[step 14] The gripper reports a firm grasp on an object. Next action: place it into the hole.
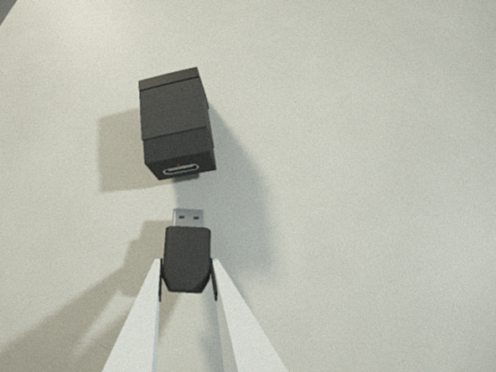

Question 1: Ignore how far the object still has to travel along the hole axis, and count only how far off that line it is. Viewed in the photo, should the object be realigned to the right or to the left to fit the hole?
Left

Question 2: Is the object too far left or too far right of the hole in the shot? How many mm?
Right, 1.8 mm

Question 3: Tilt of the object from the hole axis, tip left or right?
Right

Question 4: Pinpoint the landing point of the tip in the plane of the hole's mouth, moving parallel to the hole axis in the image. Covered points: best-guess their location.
(184, 172)

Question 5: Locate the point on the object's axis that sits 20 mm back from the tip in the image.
(187, 248)

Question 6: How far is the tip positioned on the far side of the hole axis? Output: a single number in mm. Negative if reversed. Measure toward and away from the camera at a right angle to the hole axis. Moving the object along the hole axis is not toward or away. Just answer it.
3.8

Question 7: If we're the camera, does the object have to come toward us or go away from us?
toward us

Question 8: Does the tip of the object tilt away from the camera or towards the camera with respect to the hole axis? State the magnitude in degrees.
13° away

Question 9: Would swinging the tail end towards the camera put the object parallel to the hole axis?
No

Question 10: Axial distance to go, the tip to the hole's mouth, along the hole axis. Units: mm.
20.7 mm

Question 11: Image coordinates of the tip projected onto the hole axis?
(185, 208)

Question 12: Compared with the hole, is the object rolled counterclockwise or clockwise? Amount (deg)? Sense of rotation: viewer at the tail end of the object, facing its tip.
15° clockwise

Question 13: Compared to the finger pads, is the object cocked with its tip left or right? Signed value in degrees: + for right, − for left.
4

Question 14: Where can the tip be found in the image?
(189, 210)

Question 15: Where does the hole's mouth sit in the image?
(180, 169)

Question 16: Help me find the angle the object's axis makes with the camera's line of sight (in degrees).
60
